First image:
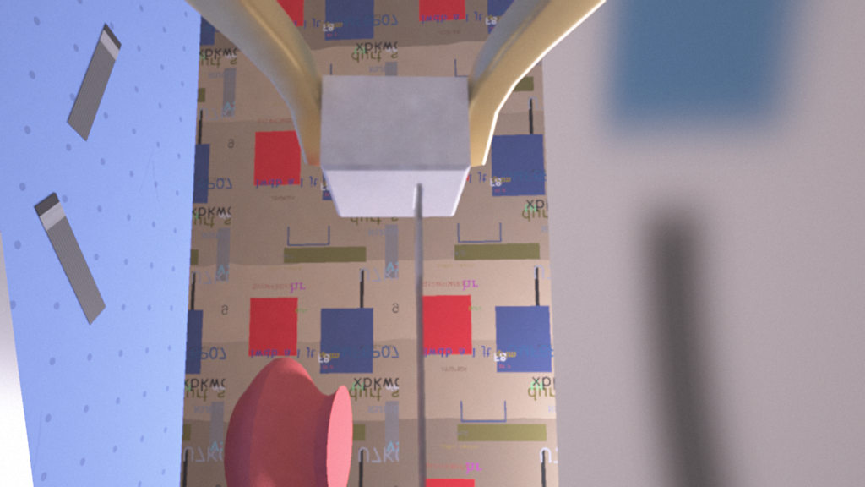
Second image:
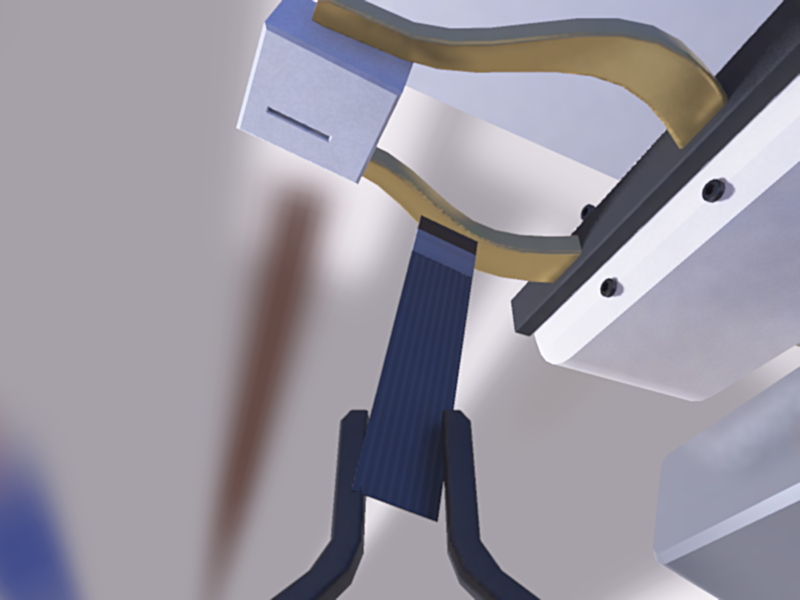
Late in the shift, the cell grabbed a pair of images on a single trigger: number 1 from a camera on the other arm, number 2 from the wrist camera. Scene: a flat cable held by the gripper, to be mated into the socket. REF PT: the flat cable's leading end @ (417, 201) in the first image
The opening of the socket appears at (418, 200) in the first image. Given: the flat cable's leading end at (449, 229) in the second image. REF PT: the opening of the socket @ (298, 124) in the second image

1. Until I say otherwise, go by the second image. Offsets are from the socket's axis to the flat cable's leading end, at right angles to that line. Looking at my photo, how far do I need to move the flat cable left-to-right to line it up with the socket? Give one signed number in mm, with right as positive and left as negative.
-33.4 mm
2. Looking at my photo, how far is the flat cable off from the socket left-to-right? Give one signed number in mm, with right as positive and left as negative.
+33.4 mm
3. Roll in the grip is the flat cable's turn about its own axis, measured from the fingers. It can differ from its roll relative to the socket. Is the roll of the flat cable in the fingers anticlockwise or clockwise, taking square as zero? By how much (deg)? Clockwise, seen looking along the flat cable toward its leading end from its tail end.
clockwise, 24°
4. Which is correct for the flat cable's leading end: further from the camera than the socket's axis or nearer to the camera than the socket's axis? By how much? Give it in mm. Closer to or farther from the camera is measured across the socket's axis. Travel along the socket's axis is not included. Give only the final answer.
further, 1.9 mm
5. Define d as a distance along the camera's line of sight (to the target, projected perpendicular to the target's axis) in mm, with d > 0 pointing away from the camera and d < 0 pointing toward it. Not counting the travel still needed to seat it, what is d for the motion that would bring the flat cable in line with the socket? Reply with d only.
-1.9
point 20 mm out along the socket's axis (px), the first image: (419, 309)
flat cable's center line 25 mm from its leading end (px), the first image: (421, 422)
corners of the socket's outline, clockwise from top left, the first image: (416, 188), (422, 188), (419, 210), (414, 210)
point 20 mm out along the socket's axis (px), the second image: (264, 185)
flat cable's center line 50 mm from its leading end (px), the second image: (402, 469)
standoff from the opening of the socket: 11.3 mm
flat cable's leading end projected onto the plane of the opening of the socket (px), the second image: (456, 193)
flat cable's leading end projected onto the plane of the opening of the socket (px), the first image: (416, 113)
